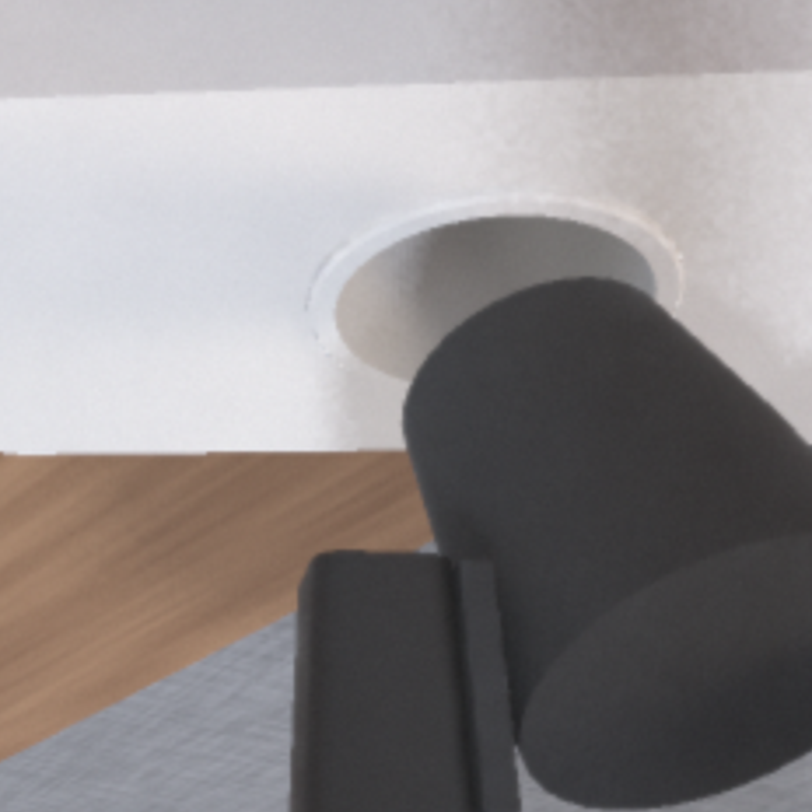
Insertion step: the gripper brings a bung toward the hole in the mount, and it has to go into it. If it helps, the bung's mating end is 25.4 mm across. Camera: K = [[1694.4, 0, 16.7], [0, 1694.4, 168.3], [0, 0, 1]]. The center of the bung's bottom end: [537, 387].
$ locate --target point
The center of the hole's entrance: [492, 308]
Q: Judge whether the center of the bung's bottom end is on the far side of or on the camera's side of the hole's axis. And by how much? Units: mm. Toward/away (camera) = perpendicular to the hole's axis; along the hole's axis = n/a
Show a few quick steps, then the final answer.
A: Leading end at [537, 387], hole at [492, 308]
Gap along the axis ≈ 11.8 mm
Pushed straight in, it lands at [516, 258]
Its miss has a component of 46.5 px towards the camera
Scale that way ≈ 6.92 px/mm
Offset = 46.5 / 6.92 = 6.7 mm
=> 6.7 mm to the camera's side
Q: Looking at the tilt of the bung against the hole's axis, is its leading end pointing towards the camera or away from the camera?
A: Away
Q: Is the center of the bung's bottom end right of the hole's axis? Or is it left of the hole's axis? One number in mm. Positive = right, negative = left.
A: +2.4
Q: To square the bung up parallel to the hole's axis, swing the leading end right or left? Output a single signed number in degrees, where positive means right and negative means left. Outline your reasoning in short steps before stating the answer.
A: Leading end at [537, 387]
20 mm back along its center line: [670, 596]
If it were straight, that would be at [580, 642]
The difference has a component of 95.5 px right
At about 15.79 px/mm, that's 95.5 / 15.79 = 6.0 mm
Its back end leans asin(6.0 / 20) = 17° that way, so its leading end points left
=> +17
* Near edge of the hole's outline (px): [477, 217]
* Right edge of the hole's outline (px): [656, 287]
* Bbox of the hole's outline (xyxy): [335, 215, 656, 389]
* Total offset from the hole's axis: 7.1 mm
